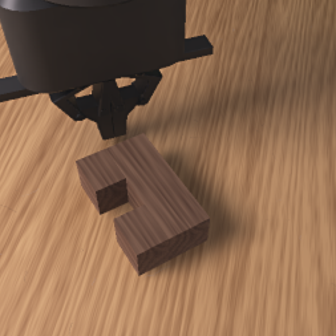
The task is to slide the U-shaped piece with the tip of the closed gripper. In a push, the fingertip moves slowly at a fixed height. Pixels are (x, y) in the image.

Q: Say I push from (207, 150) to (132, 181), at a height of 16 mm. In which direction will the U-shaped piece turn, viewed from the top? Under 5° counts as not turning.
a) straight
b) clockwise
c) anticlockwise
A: c
